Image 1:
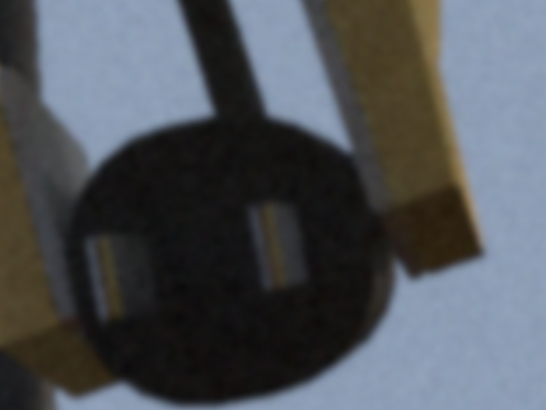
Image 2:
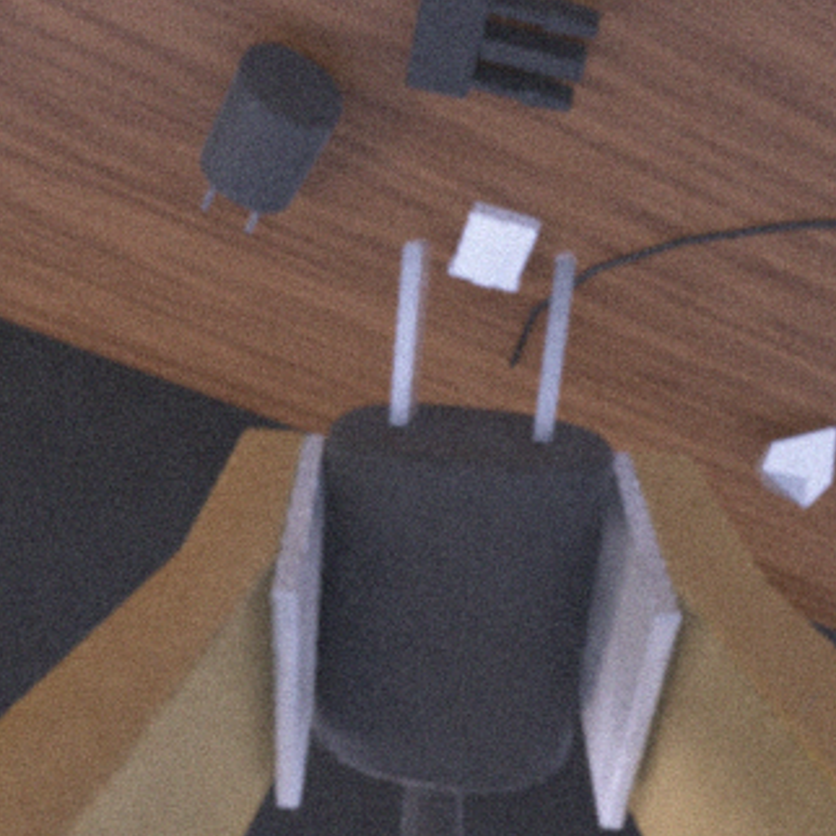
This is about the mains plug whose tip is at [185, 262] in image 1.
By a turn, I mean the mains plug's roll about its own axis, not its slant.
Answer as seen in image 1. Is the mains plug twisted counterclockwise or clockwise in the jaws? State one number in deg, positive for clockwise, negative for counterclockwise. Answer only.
8
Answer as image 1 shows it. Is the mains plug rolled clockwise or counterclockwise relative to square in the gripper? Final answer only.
Clockwise
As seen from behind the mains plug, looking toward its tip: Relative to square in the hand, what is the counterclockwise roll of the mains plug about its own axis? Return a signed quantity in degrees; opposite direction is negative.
8
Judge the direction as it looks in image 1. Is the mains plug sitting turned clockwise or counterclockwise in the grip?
Clockwise
